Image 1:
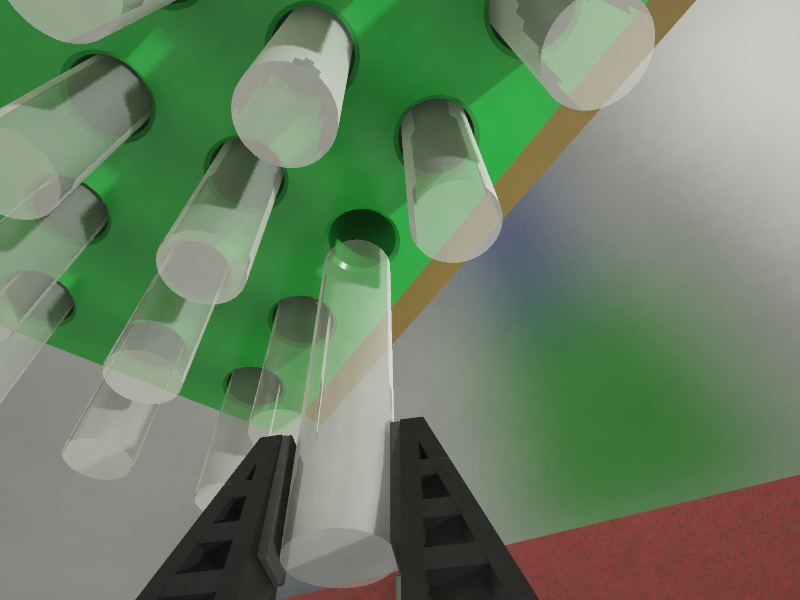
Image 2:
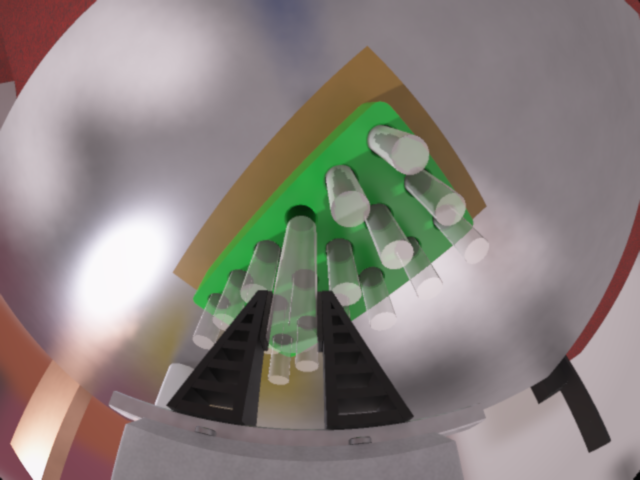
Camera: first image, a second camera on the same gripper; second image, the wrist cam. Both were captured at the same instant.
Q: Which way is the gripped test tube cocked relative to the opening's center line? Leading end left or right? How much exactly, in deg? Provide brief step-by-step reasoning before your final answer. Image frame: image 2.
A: Leading end at [301, 228]
50 mm back along its center line: [296, 285]
If it were straight, that would be at [296, 285]
The difference has a component of 0.0 px left
At about 2.46 px/mm, that's 0.0 / 2.46 = 0.0 mm
Its back end leans asin(0.0 / 50) = 0° that way
Final answer: 0°
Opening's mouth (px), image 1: [362, 241]
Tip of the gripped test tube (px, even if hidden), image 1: [357, 266]
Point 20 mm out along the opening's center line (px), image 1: [359, 283]
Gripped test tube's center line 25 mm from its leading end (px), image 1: [353, 328]
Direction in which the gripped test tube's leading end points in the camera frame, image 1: [-0.02, -0.61, 0.79]
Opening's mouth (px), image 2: [301, 219]
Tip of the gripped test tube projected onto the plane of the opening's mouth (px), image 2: [302, 219]
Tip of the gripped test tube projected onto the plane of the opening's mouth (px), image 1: [358, 241]
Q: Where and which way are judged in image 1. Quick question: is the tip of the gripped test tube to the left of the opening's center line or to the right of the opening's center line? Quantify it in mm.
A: 0.8 mm left
